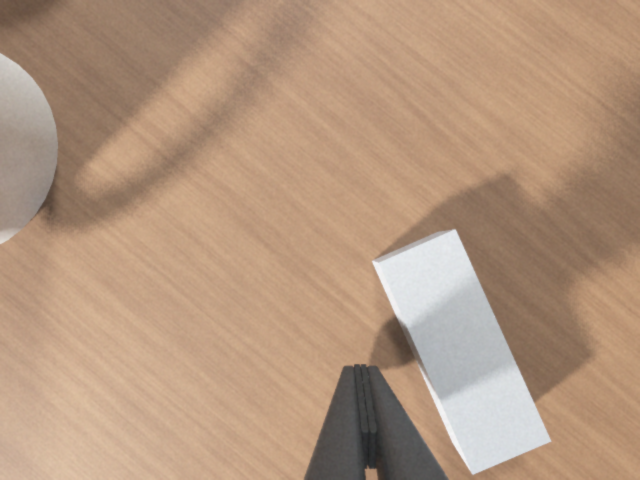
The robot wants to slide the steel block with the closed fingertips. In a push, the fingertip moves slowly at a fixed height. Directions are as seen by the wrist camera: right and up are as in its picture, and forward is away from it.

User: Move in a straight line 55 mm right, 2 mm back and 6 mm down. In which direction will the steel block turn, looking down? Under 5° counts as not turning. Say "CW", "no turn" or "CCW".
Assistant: CCW

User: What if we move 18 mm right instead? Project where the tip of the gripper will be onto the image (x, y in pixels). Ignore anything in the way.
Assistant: (411, 379)

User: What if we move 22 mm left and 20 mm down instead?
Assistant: (295, 437)
